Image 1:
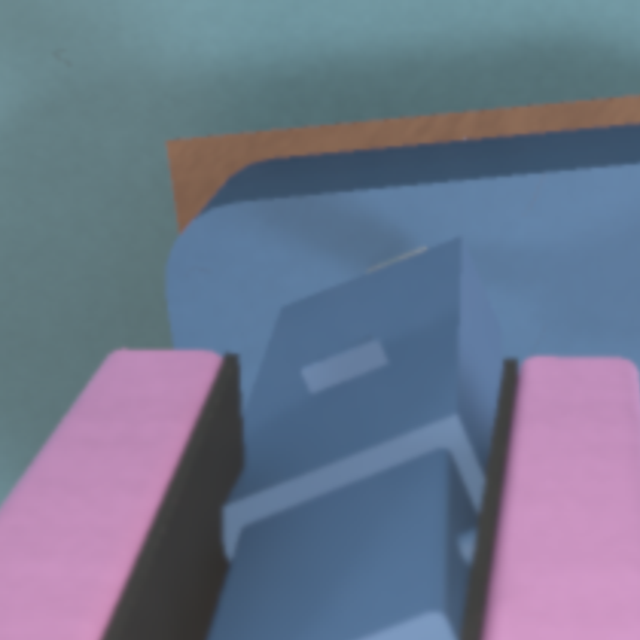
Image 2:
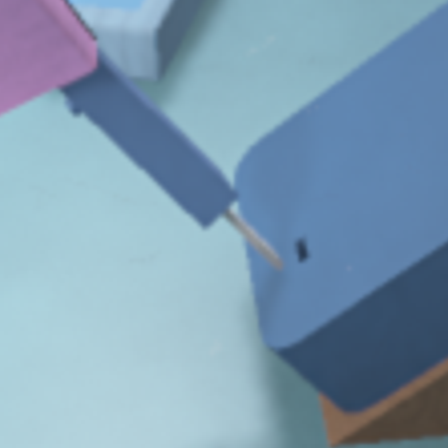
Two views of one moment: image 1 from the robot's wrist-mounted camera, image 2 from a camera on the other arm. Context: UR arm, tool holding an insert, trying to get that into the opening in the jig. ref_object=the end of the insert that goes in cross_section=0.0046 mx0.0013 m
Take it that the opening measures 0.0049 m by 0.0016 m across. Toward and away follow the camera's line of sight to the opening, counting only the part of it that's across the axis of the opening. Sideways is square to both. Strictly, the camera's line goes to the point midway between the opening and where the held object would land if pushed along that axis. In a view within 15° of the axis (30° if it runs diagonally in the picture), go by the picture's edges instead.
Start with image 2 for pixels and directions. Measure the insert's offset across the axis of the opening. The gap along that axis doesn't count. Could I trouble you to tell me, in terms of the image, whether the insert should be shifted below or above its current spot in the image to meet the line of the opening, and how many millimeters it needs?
Above, 4 mm
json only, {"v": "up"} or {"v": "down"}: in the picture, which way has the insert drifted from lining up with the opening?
{"v": "down"}
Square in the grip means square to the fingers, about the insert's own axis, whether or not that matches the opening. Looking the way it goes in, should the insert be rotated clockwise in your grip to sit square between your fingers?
Yes
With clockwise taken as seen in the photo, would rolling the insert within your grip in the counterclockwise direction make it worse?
Yes
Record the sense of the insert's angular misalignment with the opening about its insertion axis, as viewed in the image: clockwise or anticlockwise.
anticlockwise
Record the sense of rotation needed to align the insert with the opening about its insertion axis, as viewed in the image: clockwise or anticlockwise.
clockwise
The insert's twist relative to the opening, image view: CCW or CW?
CCW
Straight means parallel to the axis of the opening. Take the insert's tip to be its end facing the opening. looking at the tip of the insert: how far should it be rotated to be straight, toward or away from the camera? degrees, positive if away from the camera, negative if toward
+3°
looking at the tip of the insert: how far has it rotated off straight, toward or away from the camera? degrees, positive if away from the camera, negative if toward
-3°
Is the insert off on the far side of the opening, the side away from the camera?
Yes
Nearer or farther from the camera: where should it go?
nearer
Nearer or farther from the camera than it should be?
farther
